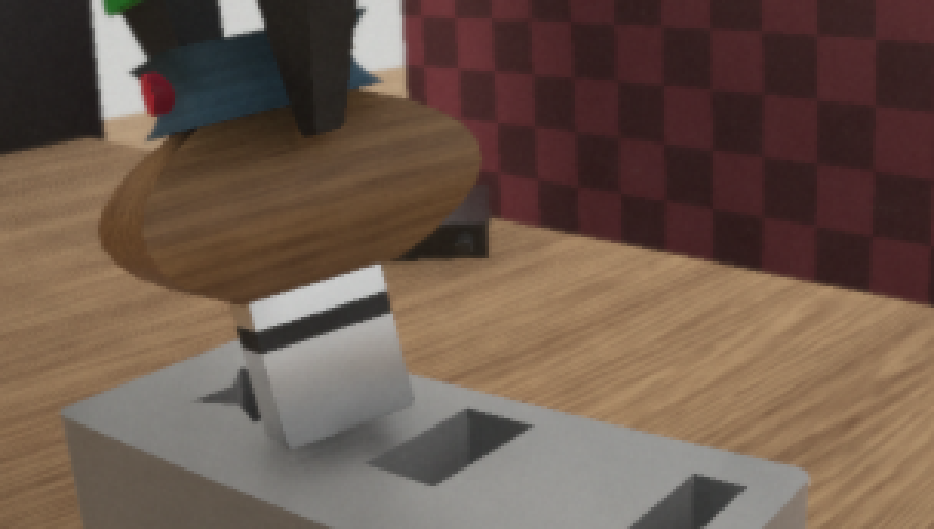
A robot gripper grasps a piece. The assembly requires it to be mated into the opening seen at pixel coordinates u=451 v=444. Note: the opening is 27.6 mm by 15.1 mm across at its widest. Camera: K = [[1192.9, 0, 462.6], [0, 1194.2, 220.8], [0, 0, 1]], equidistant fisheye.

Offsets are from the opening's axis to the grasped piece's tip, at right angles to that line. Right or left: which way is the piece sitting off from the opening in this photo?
left
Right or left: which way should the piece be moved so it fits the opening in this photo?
right
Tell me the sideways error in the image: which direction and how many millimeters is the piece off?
Left, 18.7 mm
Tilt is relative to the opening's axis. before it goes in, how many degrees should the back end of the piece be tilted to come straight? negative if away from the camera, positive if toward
+8°
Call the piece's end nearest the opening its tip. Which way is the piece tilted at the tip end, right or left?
Right
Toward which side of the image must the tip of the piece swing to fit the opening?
Left
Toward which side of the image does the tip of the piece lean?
Right
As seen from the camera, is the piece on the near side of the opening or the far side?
far
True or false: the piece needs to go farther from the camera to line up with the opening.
False
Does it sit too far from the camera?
Yes.
